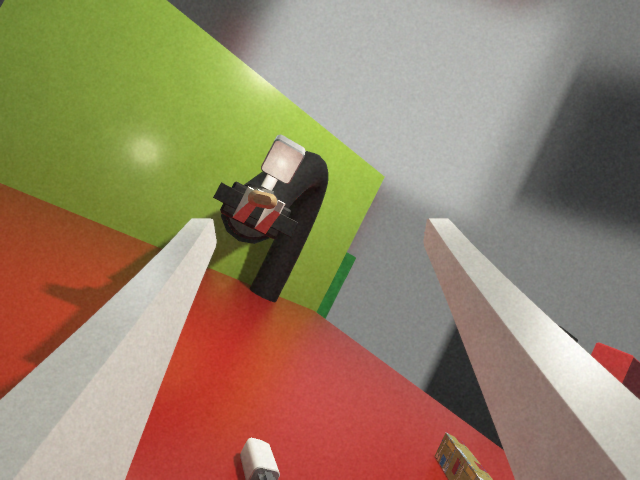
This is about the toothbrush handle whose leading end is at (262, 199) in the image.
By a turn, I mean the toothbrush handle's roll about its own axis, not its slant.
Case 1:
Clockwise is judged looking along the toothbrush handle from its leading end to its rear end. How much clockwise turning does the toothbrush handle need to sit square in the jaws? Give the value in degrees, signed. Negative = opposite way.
16
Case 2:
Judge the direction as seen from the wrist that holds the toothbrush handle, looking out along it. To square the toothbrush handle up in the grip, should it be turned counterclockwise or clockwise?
Counterclockwise
